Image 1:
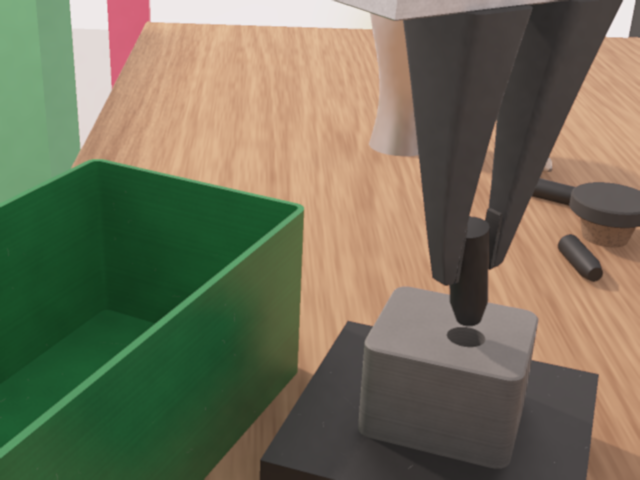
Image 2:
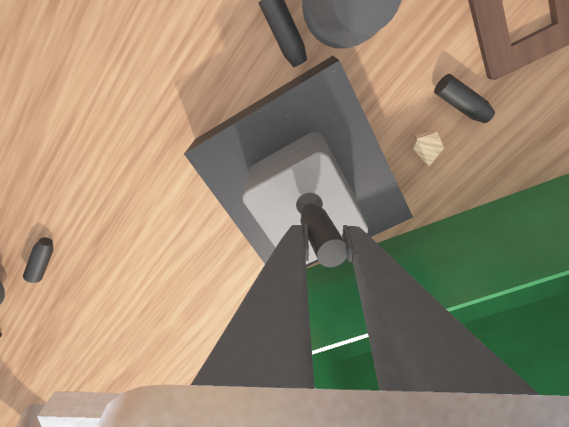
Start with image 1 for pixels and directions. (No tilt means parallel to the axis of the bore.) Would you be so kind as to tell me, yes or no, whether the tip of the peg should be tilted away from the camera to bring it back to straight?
No
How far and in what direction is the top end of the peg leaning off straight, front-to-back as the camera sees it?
9° toward the camera
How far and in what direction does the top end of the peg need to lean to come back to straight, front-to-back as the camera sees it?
9° away from the camera
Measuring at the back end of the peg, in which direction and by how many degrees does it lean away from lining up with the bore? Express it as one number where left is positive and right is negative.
+6°
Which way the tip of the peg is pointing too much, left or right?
It points too much to the right.
